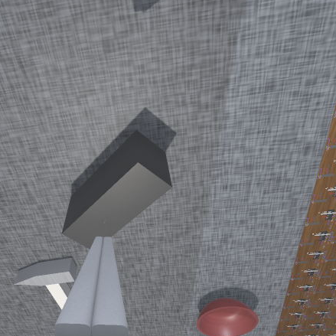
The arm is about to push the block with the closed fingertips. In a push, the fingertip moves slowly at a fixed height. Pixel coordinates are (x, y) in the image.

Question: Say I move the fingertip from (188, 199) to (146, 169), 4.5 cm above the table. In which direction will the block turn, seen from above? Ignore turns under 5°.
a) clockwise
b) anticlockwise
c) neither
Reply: b
